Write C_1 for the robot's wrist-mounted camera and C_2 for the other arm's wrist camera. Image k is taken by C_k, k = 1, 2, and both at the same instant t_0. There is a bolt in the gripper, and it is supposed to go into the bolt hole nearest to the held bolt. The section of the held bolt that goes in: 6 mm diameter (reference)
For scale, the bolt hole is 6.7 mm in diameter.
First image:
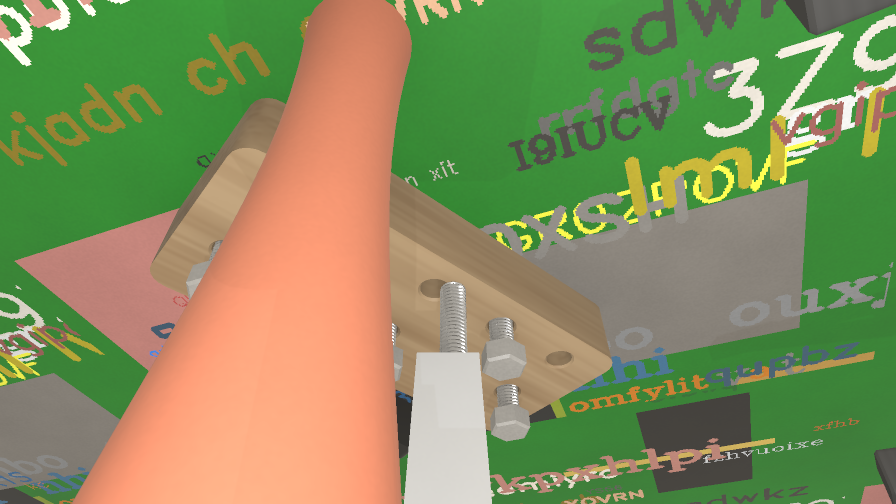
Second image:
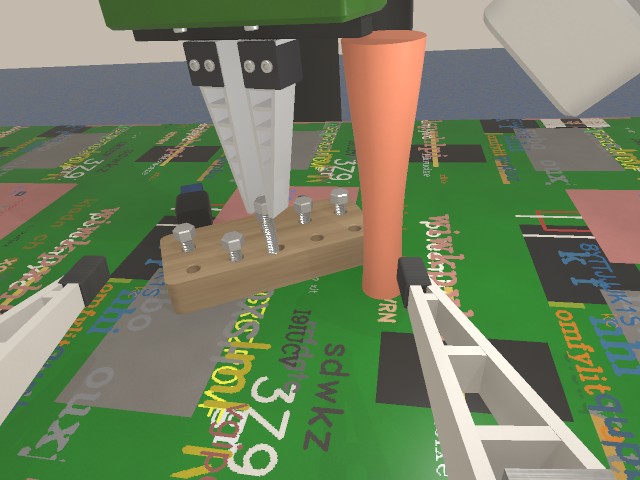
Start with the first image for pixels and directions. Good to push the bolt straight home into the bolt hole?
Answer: No. Shift the bolt 4.2 mm left and 0.6 mm away from the camera. Then slide it straight in.
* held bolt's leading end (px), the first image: (453, 289)
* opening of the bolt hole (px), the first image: (434, 290)
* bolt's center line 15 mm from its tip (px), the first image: (453, 342)
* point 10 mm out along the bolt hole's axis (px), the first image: (433, 324)
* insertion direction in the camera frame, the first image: [0.00, -0.70, 0.72]
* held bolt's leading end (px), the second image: (273, 251)
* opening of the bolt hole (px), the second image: (277, 247)
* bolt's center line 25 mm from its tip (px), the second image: (265, 206)
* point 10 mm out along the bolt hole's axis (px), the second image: (275, 230)
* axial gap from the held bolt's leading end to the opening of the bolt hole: 0.2 mm
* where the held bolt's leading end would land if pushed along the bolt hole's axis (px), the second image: (273, 251)
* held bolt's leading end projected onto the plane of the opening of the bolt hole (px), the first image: (453, 288)
